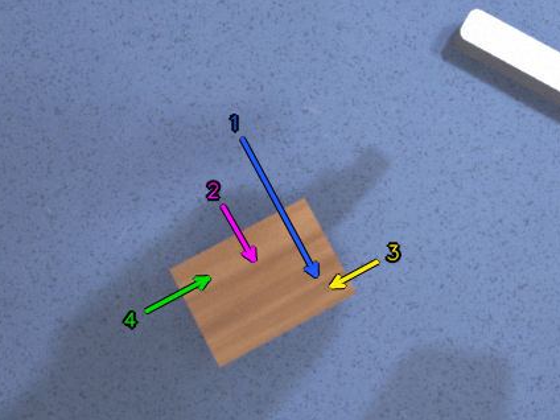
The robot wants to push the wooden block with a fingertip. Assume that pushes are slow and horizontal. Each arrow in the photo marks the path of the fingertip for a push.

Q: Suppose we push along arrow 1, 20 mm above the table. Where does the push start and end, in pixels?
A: From (242, 139) to (315, 275)

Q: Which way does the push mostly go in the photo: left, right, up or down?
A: down

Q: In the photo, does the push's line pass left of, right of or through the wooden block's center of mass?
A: Right of it

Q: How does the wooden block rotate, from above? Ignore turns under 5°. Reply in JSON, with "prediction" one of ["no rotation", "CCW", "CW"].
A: {"prediction": "CW"}
